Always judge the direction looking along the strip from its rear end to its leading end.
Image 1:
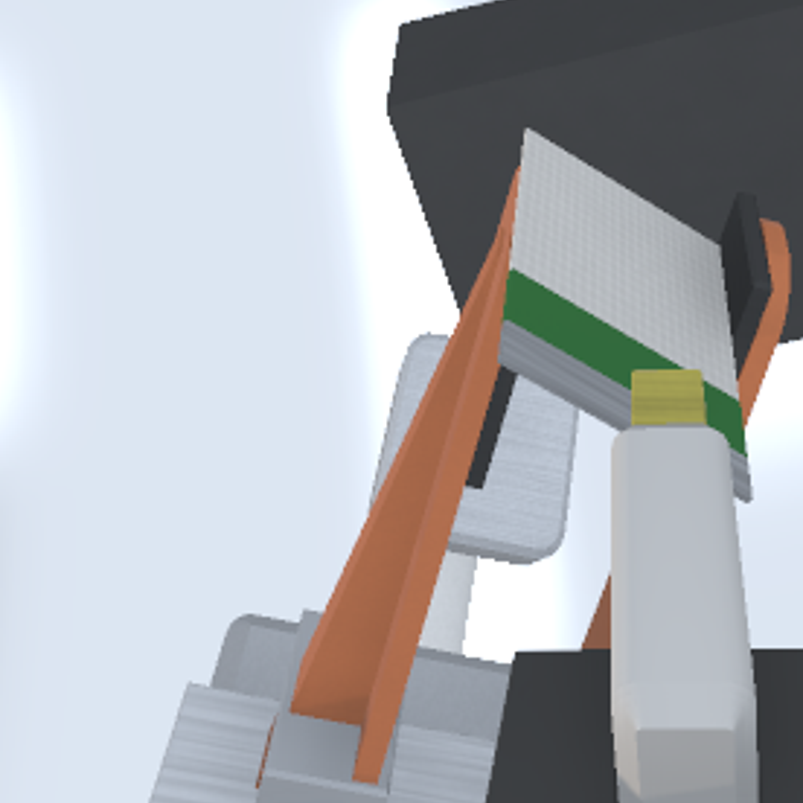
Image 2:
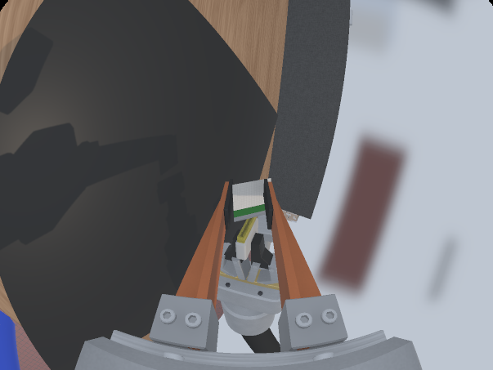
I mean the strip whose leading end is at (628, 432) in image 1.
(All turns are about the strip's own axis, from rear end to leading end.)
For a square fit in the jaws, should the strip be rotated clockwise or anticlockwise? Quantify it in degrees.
22.2° clockwise
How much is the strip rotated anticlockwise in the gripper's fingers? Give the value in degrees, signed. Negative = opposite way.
22.2
